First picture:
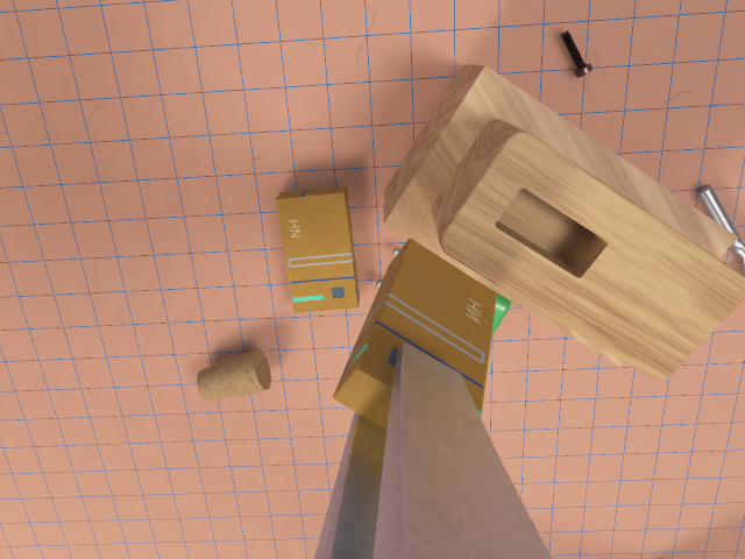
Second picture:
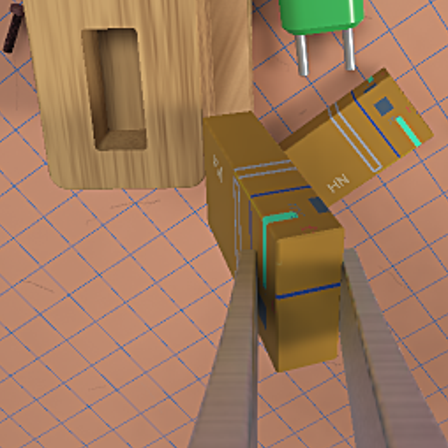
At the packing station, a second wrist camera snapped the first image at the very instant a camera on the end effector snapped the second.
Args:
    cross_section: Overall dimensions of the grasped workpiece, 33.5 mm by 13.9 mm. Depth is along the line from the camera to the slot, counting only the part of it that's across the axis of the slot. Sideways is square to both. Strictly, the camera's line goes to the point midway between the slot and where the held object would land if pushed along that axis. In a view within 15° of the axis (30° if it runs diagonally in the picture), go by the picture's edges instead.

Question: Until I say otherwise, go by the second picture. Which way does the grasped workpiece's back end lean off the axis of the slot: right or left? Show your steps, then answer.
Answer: Tip at [229, 168]
50 mm back along its center line: [291, 274]
If it were straight, that would be at [217, 266]
The difference has a component of 74.2 px right
At about 4.71 px/mm, that's 74.2 / 4.71 = 15.8 mm
Its back end leans asin(15.8 / 50) = 18° that way, so its tip points left
Answer: Right
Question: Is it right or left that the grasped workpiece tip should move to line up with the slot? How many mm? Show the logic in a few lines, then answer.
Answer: Tip at [229, 168], slot at [115, 91]
Gap along the axis ≈ 3.4 mm
Pushed straight in, it lands at [229, 163]
Its miss has a component of 132.3 px right
Scale that way ≈ 3.66 px/mm
Offset = 132.3 / 3.66 = 36.1 mm
Answer: Left, 36.1 mm
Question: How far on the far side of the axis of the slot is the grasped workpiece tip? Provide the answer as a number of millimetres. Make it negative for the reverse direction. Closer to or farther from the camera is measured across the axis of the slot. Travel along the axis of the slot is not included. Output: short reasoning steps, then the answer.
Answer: The second picture: tip at [229, 168], slot at [115, 91]
The first picture: tip at [442, 279], slot at [551, 234]
Let g be the gap along the axis, d the offset away from the second picture's camera, and s the offset to the right in the second picture
s ≈ 36.2 mm
In the second picture it looks -0.3 mm out along the axis: 0.36 g + 0.9 d - 0.26 s = -0.3
In the first picture it looks -12.3 mm out along the axis: 0.39 g - 0.9 d - 0.16 s = -12.3
Solving: g = 3.5 mm, d = 8.7 mm
Answer: +8.7
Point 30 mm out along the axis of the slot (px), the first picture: [582, 266]
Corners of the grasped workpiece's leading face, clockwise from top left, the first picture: [410, 238], [496, 293], [472, 318], [389, 265]
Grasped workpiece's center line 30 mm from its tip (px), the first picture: [426, 338]
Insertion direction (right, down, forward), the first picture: [0.02, -0.36, 0.93]
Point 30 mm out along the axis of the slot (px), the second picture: [87, 130]
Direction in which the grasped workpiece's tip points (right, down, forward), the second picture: [-0.30, -0.42, 0.86]
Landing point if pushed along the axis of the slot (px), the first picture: [441, 275]
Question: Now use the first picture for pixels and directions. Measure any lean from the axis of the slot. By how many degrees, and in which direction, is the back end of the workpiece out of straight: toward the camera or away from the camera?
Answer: 4°, away from the camera
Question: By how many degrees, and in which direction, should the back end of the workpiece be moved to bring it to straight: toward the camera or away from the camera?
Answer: 4°, toward the camera
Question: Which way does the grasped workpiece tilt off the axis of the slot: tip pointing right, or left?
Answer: Right
